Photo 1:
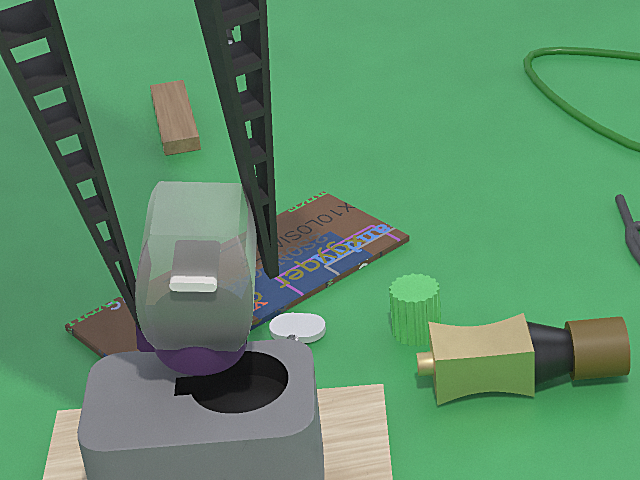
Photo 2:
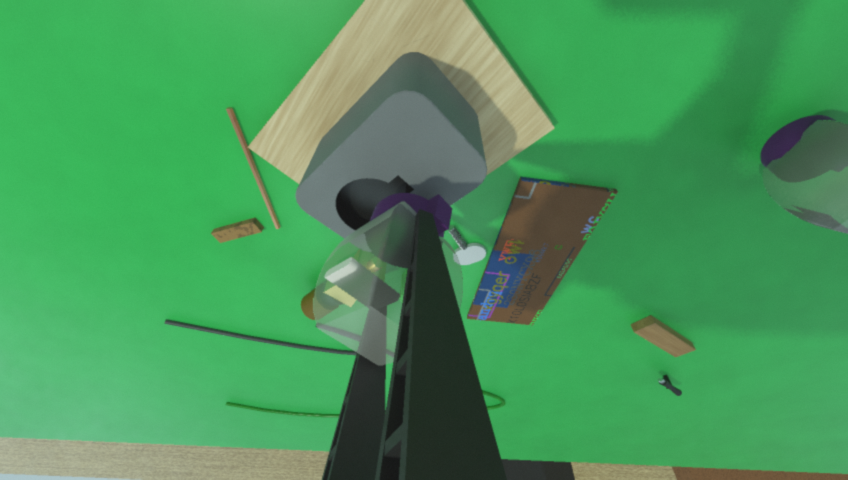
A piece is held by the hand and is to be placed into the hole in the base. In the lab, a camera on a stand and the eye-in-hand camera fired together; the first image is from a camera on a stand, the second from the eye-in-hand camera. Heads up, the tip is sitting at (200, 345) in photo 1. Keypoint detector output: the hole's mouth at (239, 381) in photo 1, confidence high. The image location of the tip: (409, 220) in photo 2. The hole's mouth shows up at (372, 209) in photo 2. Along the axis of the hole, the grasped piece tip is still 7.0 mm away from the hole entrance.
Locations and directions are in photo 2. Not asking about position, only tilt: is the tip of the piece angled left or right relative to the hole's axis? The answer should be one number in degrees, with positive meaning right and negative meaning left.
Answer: 7.6

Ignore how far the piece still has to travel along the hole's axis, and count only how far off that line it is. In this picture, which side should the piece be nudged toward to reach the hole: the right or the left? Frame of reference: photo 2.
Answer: It should be nudged toward the left.

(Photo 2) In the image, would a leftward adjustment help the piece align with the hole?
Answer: Yes

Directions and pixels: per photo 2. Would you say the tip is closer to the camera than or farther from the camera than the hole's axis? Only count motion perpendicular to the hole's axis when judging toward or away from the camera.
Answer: closer

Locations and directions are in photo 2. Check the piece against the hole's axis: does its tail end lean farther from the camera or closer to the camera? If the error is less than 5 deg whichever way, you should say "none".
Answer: none

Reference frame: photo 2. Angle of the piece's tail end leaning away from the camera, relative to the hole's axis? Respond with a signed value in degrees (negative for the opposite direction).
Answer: 2.9

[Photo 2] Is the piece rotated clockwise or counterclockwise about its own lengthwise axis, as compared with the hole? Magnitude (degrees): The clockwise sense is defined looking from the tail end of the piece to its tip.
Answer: 1.2 deg clockwise
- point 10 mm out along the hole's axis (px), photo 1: (235, 355)
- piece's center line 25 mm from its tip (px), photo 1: (198, 282)
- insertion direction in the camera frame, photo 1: [0.09, 0.84, 0.54]
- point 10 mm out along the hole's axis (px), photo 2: (369, 225)
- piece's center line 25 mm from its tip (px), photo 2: (395, 268)
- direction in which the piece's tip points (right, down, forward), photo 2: [0.17, -0.71, 0.69]
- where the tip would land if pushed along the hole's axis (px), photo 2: (410, 209)
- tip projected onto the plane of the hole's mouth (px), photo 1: (203, 363)

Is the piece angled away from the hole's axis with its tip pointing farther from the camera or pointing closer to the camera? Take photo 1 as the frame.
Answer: farther
